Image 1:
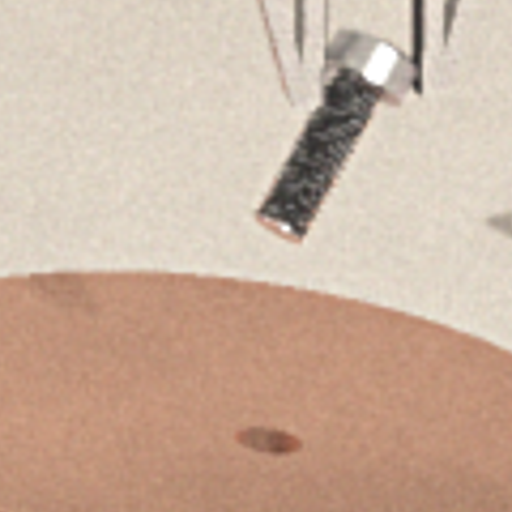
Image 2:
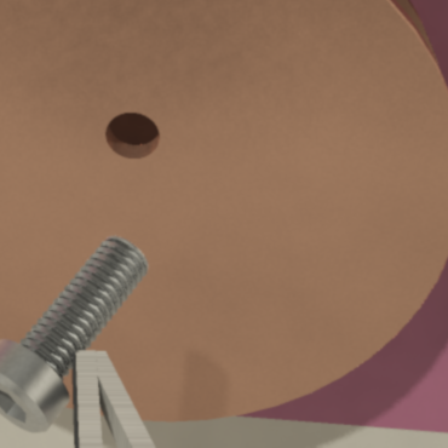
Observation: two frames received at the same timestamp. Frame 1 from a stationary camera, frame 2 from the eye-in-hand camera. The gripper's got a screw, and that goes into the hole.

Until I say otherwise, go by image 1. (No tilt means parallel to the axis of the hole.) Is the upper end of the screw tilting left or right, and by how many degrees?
Right, 20.7 degrees
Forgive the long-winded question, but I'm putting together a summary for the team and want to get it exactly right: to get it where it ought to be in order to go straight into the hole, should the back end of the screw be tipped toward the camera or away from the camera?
Toward
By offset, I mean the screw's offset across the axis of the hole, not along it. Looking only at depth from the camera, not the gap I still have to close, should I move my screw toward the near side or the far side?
Toward the near side.
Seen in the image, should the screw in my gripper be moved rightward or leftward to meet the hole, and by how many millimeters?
Rightward, 3.5 mm
